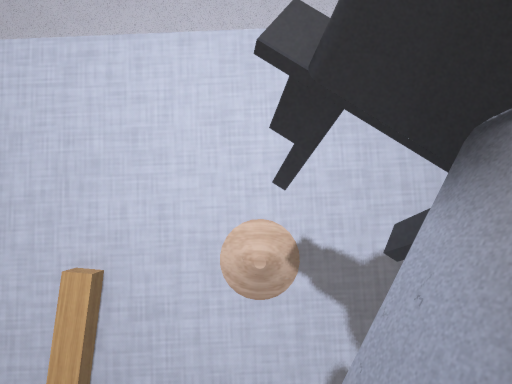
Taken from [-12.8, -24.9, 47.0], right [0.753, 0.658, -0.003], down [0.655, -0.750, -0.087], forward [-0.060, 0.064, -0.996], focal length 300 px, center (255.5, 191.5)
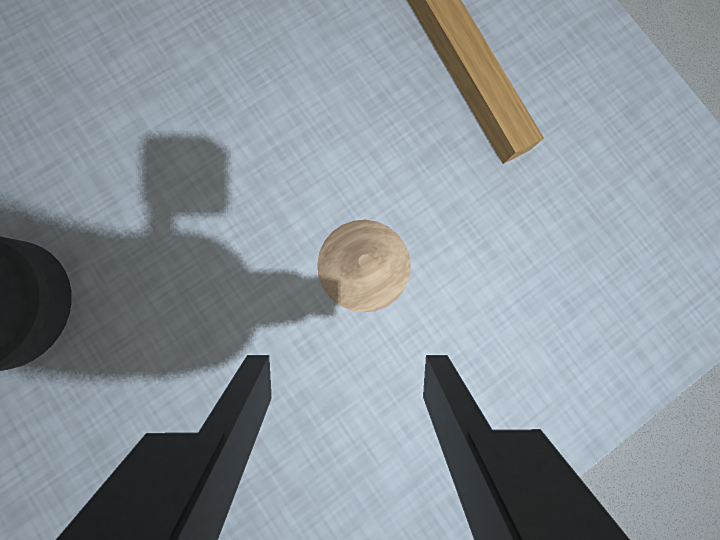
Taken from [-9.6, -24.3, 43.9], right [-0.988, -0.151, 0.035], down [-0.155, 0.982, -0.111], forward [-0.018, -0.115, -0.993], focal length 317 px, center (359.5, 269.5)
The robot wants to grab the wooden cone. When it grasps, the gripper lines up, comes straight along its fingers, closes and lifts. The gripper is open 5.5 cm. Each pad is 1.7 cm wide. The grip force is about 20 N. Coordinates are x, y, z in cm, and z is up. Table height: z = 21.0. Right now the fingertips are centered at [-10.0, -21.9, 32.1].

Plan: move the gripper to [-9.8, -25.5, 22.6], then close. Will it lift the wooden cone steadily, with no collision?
No

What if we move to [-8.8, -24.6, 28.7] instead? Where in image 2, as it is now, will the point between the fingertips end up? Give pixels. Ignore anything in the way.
[332, 297]

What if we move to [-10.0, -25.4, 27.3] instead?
[358, 286]

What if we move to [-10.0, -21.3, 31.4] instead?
[346, 383]

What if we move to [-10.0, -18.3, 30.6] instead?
[334, 458]
